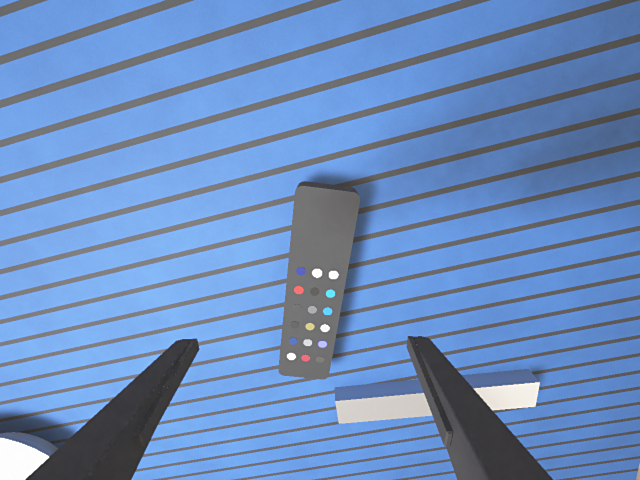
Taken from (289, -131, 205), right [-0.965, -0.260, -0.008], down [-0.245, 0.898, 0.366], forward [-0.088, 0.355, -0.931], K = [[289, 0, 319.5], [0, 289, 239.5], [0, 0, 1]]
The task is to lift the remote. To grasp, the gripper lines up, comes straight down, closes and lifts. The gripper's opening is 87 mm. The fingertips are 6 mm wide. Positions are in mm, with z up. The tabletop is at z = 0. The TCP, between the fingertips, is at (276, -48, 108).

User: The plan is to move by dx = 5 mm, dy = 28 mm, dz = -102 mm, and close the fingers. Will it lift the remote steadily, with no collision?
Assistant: Yes.

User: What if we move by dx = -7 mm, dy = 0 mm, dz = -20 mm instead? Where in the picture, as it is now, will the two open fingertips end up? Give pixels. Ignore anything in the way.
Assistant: (228, 317) and (408, 315)

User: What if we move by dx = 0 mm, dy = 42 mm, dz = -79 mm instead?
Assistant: (235, 311) and (355, 310)
